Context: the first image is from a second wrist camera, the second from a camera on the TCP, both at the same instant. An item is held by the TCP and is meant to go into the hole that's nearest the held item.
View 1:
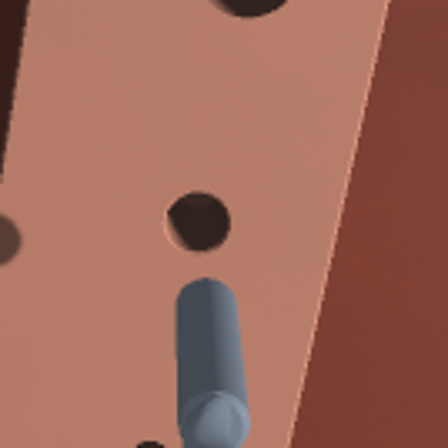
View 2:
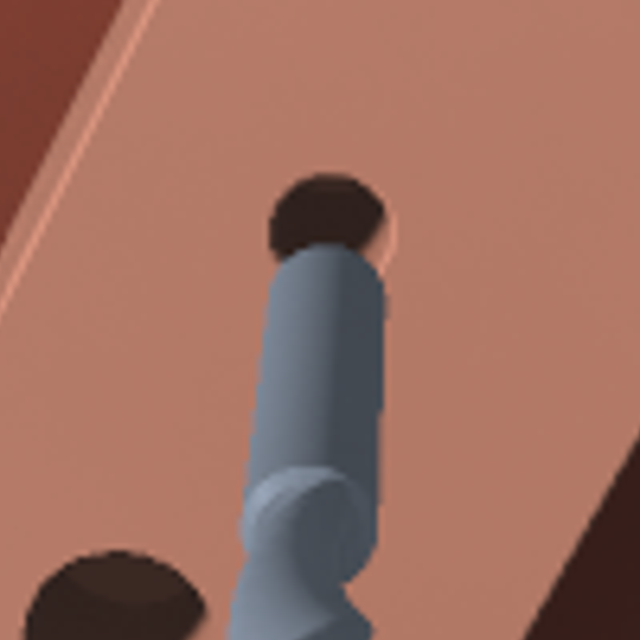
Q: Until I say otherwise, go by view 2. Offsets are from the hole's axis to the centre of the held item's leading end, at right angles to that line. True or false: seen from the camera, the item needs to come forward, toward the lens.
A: False
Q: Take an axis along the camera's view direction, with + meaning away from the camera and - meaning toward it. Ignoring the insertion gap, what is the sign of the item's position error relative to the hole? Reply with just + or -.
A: -
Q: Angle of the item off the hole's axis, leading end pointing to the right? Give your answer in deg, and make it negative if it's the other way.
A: +1
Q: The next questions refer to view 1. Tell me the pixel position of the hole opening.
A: (196, 223)
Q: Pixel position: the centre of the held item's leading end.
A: (205, 305)
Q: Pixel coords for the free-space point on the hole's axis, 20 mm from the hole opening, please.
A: (196, 267)
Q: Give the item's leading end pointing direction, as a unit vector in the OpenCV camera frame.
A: [-0.04, -0.35, 0.94]
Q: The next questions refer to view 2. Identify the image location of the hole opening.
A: (332, 233)
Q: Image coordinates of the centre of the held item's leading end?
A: (327, 297)
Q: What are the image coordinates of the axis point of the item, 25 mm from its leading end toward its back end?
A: (316, 432)
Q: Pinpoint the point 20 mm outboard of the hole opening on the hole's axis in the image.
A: (330, 325)
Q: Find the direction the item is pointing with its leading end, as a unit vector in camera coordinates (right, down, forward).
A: [0.04, -0.35, 0.94]
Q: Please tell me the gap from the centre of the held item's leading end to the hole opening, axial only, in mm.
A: 25
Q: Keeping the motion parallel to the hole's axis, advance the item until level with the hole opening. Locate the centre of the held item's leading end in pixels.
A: (329, 184)
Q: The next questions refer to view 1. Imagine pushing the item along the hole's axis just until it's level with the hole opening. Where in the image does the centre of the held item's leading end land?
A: (205, 247)
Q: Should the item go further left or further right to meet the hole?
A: left
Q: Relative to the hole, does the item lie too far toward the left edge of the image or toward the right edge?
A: It lies too far toward the right edge.
